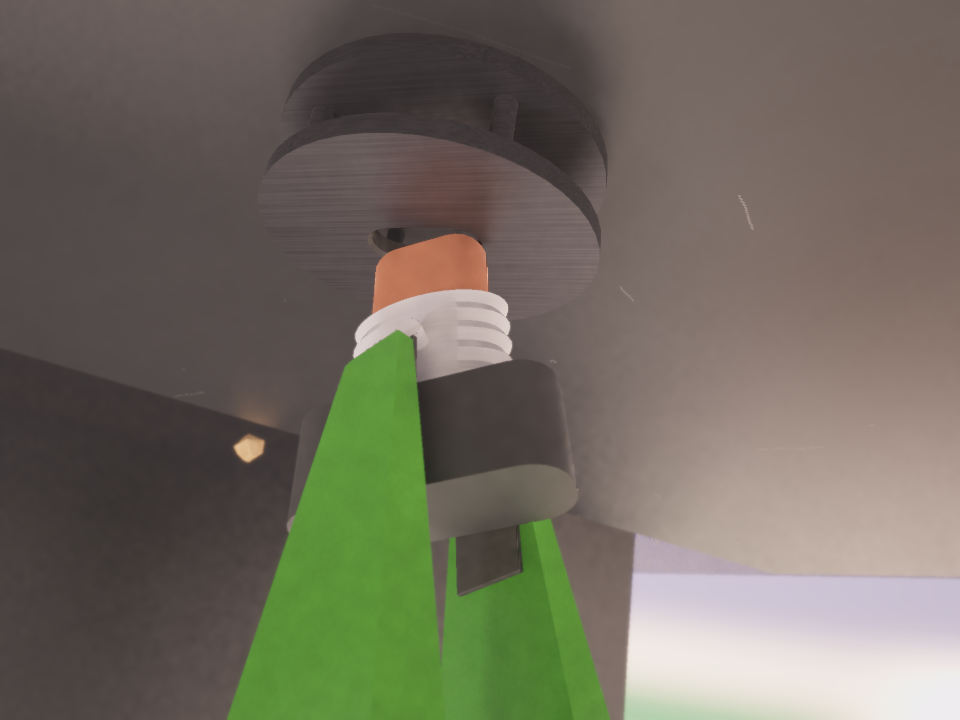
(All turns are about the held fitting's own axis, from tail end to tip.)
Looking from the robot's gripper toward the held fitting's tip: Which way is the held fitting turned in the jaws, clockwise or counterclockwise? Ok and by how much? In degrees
23° clockwise
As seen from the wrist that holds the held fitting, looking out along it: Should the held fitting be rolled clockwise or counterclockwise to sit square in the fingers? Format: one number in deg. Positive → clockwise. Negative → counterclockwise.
-23
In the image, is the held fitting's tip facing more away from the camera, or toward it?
Away
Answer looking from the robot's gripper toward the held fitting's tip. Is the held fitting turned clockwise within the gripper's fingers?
Yes
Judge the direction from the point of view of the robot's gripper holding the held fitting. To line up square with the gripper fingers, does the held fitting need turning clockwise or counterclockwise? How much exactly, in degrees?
23° counterclockwise
